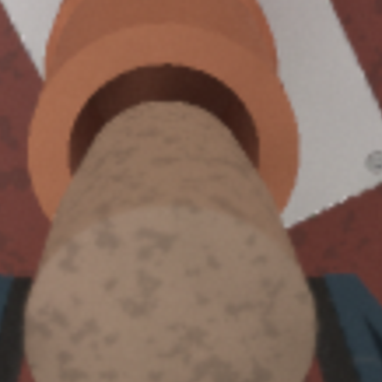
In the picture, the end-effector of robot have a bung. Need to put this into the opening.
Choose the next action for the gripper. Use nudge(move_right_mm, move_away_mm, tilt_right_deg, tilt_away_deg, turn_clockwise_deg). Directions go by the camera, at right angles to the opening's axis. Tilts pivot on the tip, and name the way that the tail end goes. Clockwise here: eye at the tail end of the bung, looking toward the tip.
nudge(0.0, 0.0, 0, 0, 0)
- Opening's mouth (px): [164, 156]
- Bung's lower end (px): [165, 176]
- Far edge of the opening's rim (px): [167, 243]
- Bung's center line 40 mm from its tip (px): [169, 316]
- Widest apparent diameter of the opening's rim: 192 px
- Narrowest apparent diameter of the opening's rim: 178 px
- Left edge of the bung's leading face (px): [85, 179]
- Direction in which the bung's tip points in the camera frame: [0.00, -0.15, 0.99]
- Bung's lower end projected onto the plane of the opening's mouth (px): [164, 156]
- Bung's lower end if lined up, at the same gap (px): [164, 176]
